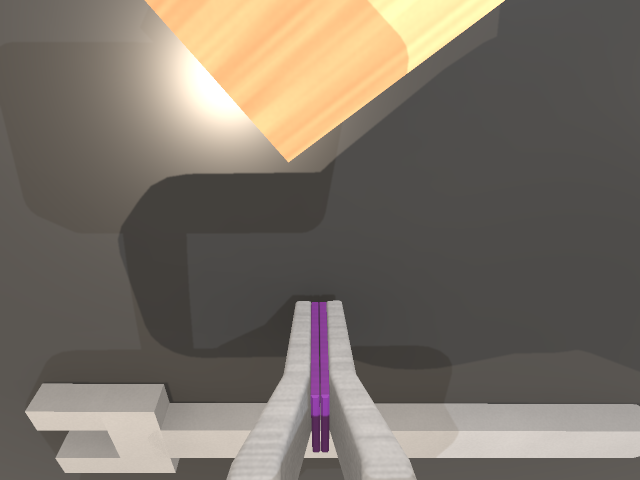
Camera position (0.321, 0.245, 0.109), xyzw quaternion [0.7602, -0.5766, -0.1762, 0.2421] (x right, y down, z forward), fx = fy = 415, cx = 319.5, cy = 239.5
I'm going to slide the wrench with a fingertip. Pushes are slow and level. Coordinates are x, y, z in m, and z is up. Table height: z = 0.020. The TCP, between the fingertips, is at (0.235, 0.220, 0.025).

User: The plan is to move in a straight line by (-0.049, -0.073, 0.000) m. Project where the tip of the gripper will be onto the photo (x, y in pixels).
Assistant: (468, 451)

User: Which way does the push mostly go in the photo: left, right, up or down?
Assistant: right

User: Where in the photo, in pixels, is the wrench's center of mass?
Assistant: (325, 430)

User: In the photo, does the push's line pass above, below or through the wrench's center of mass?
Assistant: Above it

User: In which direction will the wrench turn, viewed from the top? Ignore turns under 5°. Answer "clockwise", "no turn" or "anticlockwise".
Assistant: clockwise

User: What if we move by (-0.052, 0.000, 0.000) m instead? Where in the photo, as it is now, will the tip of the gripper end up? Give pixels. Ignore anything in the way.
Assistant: (279, 427)

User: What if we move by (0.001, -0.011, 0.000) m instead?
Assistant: (356, 333)

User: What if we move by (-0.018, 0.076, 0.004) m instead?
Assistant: (35, 334)

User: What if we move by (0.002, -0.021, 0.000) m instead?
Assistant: (391, 339)
